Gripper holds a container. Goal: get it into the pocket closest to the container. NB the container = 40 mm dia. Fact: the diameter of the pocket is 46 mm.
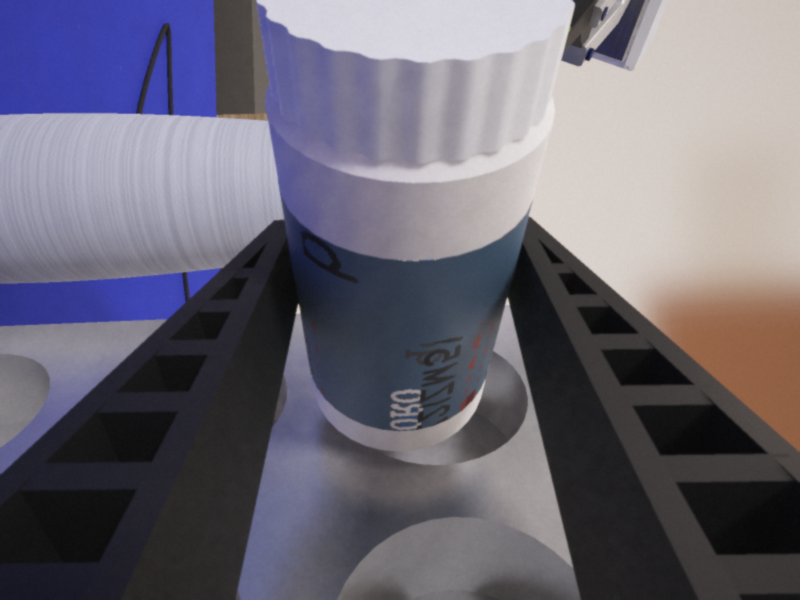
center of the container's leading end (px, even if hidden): (397, 376)
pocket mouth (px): (432, 390)
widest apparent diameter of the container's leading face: 152 px
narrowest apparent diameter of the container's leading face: 128 px
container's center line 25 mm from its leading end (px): (400, 309)
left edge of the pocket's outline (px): (339, 390)
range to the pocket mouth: 14.0 cm
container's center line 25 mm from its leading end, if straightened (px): (395, 286)
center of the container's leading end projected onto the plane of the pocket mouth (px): (398, 396)
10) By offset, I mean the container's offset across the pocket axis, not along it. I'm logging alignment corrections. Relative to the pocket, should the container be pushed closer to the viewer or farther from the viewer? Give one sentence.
It should be pushed farther from the viewer.
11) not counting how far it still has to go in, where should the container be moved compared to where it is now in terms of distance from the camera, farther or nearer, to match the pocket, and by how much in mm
farther, 2.0 mm
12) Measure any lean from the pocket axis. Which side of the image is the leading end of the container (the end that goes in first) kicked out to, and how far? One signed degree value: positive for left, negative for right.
2.8°
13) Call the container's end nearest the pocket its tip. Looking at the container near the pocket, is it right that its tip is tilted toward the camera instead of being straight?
No
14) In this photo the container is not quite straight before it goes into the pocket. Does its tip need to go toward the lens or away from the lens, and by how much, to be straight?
Toward the lens, 16.3°
